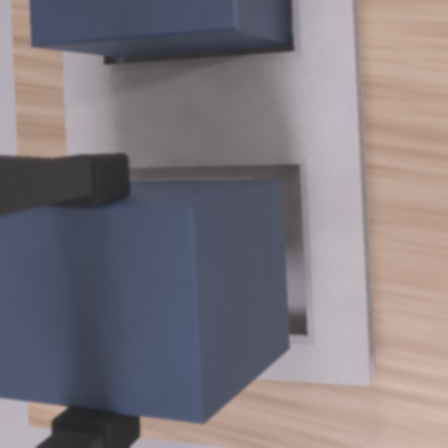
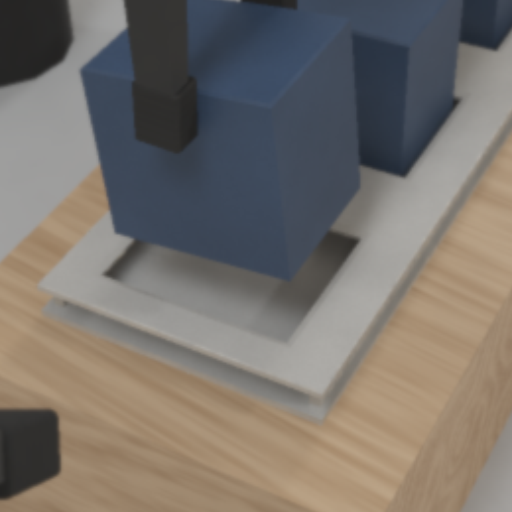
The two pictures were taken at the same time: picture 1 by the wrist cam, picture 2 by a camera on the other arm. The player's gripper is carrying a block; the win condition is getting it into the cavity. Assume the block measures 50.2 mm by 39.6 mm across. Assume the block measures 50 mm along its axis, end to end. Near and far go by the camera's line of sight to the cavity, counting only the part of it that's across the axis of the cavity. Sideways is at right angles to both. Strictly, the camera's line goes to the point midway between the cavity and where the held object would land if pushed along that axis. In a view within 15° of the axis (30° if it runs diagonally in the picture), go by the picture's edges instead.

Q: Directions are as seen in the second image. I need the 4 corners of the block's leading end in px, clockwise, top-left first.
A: (194, 153), (357, 190), (289, 281), (118, 234)

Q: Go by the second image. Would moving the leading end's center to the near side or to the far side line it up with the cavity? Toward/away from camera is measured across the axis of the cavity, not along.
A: Far side

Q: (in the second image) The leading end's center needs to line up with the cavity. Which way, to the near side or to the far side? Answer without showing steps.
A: Far side

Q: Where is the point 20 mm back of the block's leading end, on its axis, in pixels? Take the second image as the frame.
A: (229, 148)

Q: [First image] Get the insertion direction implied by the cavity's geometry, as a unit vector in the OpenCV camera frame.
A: [0.34, 0.00, 0.94]

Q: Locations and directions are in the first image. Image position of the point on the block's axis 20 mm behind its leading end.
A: (152, 276)

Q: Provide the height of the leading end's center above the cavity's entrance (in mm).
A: 15.0

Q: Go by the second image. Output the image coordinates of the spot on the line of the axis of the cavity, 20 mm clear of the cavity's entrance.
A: (229, 194)

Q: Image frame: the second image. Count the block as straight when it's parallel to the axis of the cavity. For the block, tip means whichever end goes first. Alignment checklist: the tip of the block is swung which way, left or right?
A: right

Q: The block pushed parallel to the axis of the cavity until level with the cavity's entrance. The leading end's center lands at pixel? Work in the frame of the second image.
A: (239, 256)

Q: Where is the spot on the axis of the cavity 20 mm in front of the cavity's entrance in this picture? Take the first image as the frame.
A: (174, 263)

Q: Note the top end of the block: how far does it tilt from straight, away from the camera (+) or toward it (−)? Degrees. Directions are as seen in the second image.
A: 2.3°

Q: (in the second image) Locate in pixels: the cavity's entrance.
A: (232, 253)

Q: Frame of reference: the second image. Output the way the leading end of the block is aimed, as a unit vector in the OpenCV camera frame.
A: [0.14, 0.78, 0.61]

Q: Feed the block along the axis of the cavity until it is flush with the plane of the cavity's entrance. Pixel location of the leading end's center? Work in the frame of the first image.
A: (210, 249)

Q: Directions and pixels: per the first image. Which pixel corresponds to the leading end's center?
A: (190, 260)

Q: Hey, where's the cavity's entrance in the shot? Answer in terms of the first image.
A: (202, 249)

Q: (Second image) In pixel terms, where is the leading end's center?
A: (238, 212)

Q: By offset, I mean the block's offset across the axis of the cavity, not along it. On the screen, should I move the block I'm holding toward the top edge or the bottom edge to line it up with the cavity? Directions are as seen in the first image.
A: top
